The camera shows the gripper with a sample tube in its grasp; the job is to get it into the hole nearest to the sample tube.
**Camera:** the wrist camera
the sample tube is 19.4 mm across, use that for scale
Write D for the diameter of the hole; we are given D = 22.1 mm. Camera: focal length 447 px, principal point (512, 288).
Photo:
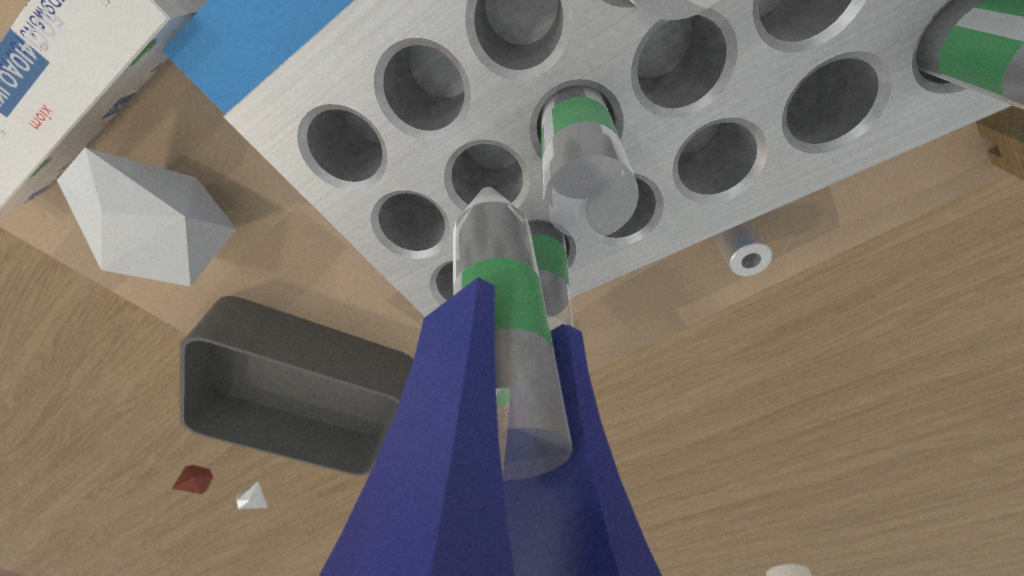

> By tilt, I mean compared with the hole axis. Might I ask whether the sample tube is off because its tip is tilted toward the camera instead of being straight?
Yes

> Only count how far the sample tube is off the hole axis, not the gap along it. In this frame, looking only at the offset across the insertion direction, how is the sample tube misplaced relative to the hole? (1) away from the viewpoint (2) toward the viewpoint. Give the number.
2

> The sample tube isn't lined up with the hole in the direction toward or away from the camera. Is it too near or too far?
Too near

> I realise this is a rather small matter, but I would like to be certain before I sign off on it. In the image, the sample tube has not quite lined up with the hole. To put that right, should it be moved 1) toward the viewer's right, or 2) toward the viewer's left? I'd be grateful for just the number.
2

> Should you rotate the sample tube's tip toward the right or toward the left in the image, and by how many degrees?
Toward the right, 9°

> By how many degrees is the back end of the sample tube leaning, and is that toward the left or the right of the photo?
9°, toward the right.

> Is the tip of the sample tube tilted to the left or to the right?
The tip is tilted to the left.
